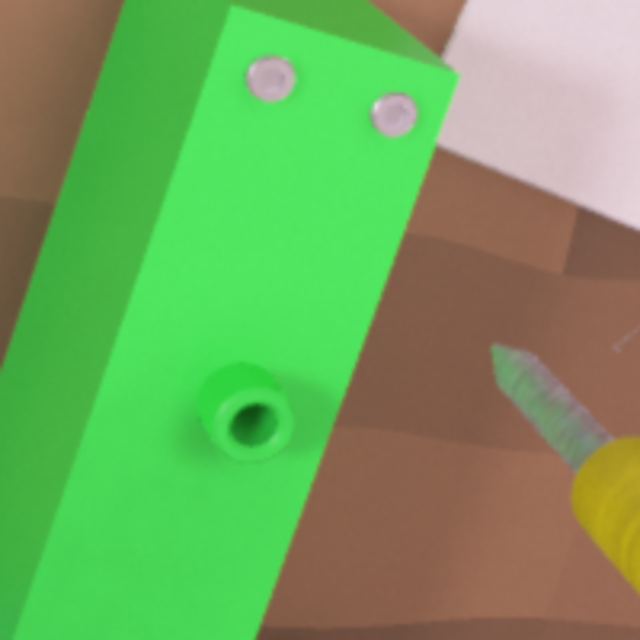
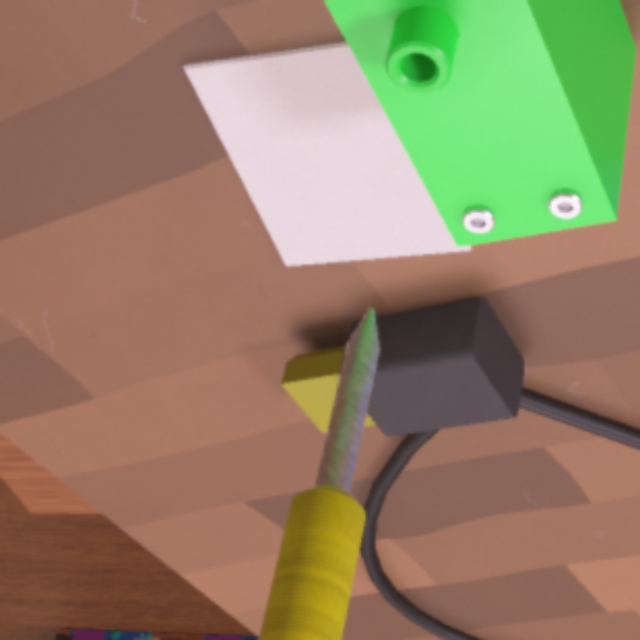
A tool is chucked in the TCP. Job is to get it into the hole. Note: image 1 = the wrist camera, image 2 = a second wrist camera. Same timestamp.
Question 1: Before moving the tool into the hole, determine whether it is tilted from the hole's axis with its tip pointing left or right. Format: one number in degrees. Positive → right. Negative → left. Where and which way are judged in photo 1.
+1

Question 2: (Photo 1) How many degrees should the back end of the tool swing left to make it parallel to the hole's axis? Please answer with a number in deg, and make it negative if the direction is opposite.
-1

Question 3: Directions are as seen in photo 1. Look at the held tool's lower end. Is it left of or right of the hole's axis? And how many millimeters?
17.8 mm right

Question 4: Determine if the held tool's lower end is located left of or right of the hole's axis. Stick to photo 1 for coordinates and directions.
Right

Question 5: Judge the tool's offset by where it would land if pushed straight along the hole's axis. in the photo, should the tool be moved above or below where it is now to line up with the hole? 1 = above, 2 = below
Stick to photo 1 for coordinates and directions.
2

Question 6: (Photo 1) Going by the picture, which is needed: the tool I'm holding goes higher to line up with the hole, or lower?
lower
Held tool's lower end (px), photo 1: [494, 346]
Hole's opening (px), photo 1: [255, 427]
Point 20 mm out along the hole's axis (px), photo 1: [313, 516]
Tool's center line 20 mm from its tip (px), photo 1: [575, 435]
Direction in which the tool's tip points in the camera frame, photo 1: [-0.46, -0.35, 0.82]
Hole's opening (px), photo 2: [417, 70]
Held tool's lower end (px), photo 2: [371, 309]
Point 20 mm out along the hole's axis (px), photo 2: [390, 191]
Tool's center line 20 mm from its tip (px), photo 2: [343, 437]
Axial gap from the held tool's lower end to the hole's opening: 20.0 mm
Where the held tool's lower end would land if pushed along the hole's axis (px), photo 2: [397, 194]
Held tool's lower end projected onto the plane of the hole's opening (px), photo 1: [423, 272]

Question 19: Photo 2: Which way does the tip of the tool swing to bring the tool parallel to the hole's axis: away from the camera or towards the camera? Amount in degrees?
0°
